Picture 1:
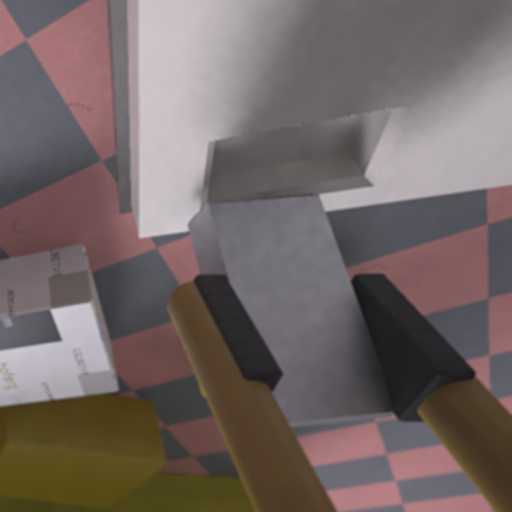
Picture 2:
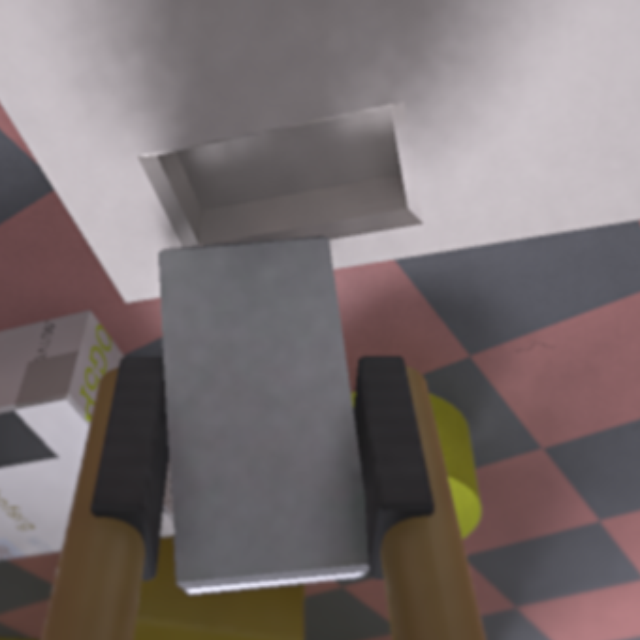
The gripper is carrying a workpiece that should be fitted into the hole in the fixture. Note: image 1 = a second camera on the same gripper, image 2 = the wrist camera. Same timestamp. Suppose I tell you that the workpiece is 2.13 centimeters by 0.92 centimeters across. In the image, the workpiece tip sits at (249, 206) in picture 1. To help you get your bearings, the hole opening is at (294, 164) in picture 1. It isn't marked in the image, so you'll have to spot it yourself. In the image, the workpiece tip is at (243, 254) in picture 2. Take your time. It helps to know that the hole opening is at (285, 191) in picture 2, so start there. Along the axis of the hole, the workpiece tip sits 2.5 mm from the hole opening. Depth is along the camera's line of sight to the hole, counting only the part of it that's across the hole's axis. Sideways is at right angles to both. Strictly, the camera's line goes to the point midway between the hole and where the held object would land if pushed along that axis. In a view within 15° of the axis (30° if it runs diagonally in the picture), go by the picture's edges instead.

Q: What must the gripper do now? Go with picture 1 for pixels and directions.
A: Tilt the workpiece's tail end 6 degrees right and 18 degrees to the near side, pivoting on its tip. Twist it 15 degrees counterclockwise, as seen from its tail end. Move the workpiece 9.6 mm right and 3.6 mm to the near side. Then guide it straight in.
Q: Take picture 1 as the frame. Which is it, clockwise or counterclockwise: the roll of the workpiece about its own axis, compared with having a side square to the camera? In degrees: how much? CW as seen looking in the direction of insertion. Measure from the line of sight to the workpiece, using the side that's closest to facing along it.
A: clockwise, 33 degrees
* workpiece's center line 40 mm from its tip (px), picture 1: (315, 420)
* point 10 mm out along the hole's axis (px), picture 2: (285, 251)
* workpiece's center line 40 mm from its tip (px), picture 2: (274, 576)
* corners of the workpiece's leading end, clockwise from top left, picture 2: (164, 248), (321, 235), (317, 260), (170, 273)
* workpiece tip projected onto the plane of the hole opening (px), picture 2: (244, 240)
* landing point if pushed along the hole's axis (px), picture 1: (245, 197)
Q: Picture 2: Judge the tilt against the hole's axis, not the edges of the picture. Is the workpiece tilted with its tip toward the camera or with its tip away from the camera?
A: It's tilted 18° with its tip toward the camera.
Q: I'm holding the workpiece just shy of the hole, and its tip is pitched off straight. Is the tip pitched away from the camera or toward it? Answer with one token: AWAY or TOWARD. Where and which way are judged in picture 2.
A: TOWARD
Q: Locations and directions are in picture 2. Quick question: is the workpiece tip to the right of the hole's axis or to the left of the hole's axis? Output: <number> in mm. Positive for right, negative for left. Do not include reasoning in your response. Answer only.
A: -5.1
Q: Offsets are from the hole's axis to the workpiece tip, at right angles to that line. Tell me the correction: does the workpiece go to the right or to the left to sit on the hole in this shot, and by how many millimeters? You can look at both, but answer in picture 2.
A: To the right, 5.1 millimeters
